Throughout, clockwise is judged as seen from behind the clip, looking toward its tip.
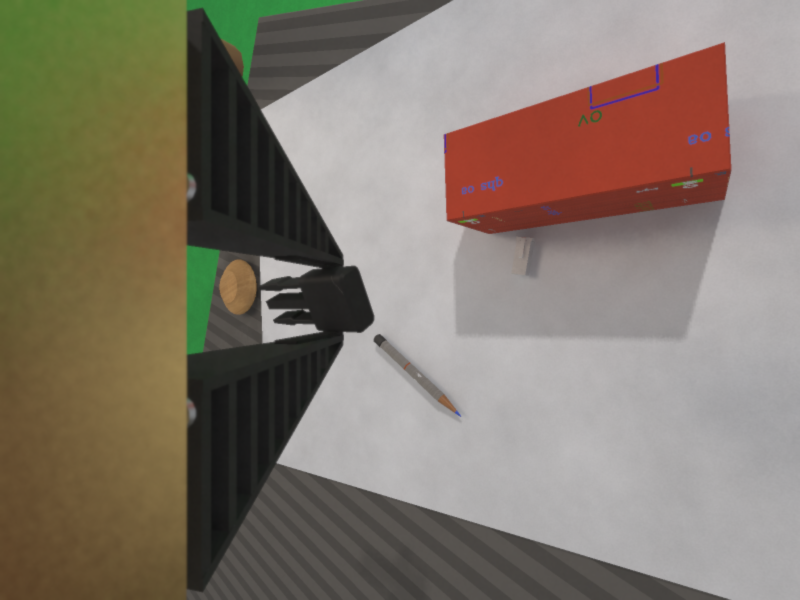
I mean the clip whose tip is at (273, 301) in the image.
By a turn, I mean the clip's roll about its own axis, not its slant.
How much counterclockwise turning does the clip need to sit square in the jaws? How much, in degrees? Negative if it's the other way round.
-26
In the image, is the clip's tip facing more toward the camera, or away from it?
away
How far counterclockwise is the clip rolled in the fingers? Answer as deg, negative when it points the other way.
+26
